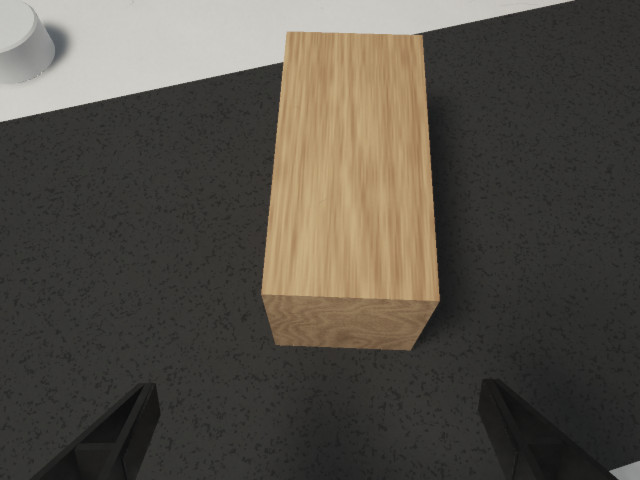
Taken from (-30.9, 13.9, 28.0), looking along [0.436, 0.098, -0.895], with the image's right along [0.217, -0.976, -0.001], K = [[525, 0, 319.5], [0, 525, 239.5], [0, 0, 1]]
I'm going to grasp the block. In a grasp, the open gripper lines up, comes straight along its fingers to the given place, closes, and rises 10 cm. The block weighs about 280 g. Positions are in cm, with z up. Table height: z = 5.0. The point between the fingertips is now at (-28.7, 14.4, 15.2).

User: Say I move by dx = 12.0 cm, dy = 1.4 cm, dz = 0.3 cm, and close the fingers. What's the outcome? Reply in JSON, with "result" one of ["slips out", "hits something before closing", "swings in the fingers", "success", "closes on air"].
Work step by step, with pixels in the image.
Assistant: Open fingertips: (244, 25) and (471, 23)
Their height above the table: 10.5 cm
Way in: clear.
Between the pads: nothing. They close 4.9 cm to the side of it.
Answer: {"result": "closes on air"}
